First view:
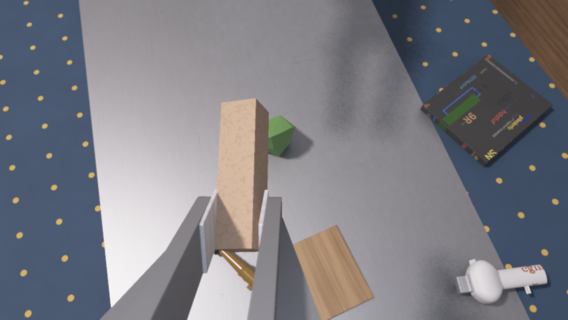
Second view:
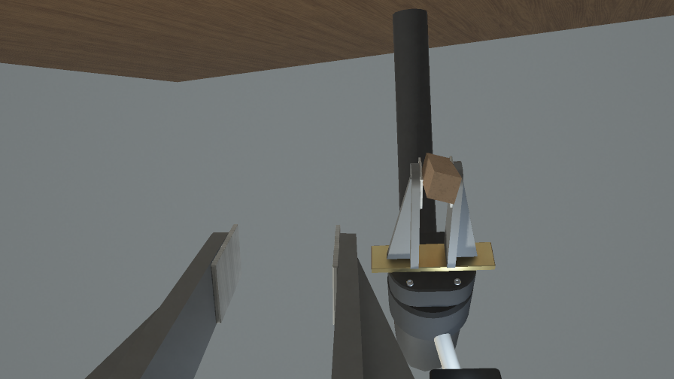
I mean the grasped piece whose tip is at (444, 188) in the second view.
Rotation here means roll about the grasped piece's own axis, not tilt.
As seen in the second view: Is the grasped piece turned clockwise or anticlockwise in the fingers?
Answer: clockwise
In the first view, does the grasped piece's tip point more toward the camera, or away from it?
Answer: away
